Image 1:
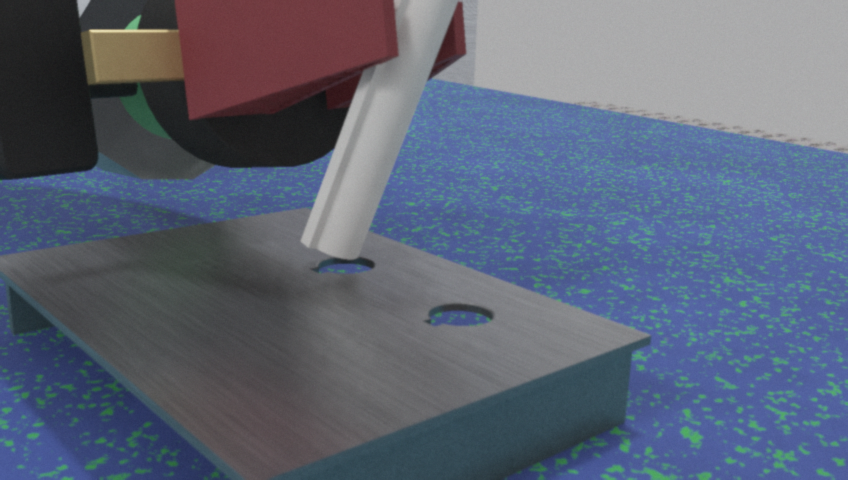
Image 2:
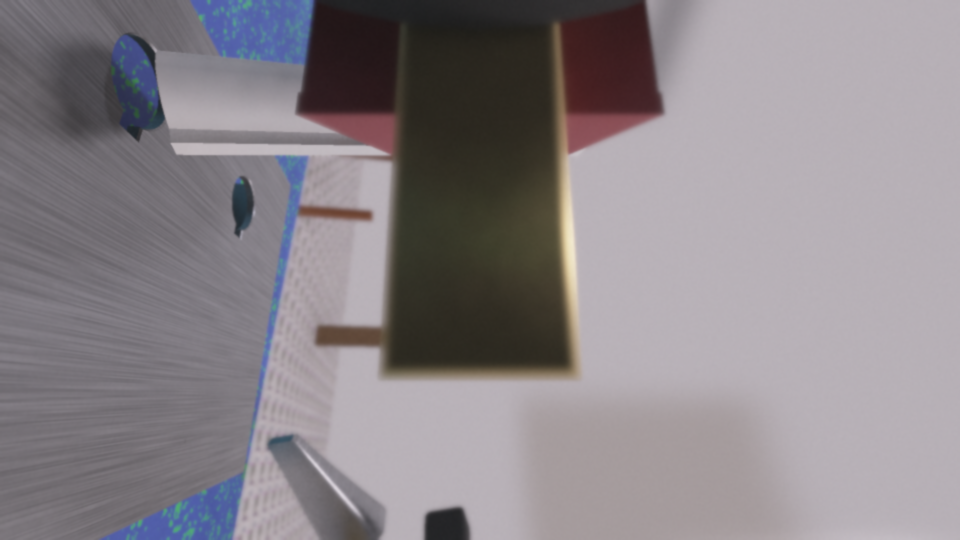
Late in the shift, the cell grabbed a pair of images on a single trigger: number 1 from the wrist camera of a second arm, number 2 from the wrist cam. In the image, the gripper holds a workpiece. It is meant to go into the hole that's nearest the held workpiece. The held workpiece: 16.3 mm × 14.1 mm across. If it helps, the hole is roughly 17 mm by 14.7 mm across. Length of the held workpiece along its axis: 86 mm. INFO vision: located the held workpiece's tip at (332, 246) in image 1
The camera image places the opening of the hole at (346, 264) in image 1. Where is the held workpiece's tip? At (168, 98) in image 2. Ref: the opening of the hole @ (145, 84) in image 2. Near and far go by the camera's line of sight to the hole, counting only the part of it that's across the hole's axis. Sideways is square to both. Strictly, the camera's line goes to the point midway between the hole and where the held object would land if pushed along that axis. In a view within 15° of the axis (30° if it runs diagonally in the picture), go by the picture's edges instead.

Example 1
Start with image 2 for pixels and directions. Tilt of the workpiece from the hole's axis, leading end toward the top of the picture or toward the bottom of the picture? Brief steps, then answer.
Leading end at (168, 98)
10 mm back along its center line: (238, 102)
If it were straight, that would be at (234, 105)
The difference has a component of 3.9 px toward the top of the picture
At about 6.2 px/mm, that's 3.9 / 6.2 = 0.6 mm
Its tail end leans asin(0.6 / 10) = 3° that way, so its leading end points toward the bottom of the picture
=> down

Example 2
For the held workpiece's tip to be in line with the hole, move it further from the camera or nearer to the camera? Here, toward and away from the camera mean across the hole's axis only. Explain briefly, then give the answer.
Image 2: leading end at (168, 98), hole at (145, 84)
Image 1: leading end at (332, 246), hole at (346, 264)
Let g be the gap along the axis, d the offset away from image 2's camera, and s the offset downward in image 2
s ≈ 1.8 mm
In image 2 it looks 2.8 mm out along the axis: 0.87 g + 0.5 d - 0.01 s = 2.8
In image 1 it looks -3.5 mm across the axis (right is positive): 0.96 d - 0.29 s = -3.5
Solving: g = 5.0 mm, d = -3.1 mm
=> further

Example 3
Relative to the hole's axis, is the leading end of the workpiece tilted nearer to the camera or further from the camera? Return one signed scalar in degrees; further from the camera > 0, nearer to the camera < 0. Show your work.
If it were straight, the workpiece would be seen about 62° from end-on
It's seen about 82° from end-on
Its tail end leans 82 - 62 = 20° further from the camera, so its leading end points nearer to the camera
=> -20
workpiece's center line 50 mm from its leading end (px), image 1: (402, 63)
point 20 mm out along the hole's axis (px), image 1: (346, 189)
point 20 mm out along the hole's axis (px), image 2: (271, 99)
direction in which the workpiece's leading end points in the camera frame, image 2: [-0.89, 0.12, -0.45]
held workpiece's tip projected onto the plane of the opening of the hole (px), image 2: (134, 94)
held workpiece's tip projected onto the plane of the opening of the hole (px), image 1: (332, 265)
